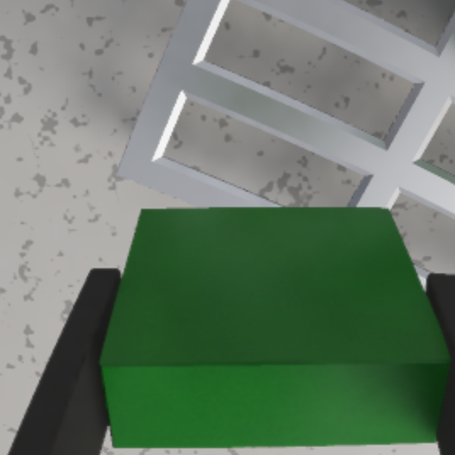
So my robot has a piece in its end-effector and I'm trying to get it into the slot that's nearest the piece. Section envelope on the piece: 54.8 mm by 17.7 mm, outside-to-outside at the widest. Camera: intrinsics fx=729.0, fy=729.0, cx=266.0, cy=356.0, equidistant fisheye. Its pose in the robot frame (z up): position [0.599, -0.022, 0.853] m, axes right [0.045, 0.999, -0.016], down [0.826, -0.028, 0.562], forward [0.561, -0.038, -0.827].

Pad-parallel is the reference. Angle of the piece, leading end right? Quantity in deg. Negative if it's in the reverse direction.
-3

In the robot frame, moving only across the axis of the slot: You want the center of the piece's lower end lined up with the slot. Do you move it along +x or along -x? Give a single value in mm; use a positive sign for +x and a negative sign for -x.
0

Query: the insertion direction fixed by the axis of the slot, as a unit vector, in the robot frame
[0.00, 0.00, -1.00]

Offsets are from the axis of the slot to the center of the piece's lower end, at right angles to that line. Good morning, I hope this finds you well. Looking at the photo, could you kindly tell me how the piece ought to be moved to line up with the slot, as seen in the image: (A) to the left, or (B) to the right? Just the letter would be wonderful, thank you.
A

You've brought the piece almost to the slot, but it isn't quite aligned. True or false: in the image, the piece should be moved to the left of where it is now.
True

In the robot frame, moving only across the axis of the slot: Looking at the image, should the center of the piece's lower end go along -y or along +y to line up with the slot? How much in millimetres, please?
-y, 1 mm

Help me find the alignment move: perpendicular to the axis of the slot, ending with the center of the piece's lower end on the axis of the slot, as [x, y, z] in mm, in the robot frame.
[-0.2, -1.4, 0.0]

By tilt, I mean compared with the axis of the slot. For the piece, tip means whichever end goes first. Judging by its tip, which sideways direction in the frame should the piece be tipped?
Right

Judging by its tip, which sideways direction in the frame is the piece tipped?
Left

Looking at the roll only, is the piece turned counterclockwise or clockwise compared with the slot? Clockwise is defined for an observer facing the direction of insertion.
Counterclockwise

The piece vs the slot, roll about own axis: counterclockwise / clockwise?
Counterclockwise

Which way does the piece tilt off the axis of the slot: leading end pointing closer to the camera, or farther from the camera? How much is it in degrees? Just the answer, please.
Closer, 1 degree
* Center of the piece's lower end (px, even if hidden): [265, 241]
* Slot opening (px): [263, 166]
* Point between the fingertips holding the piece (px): [273, 311]
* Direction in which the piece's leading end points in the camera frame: [-0.03, -0.58, 0.81]
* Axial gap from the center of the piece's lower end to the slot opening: 51 mm
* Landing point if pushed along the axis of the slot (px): [268, 166]
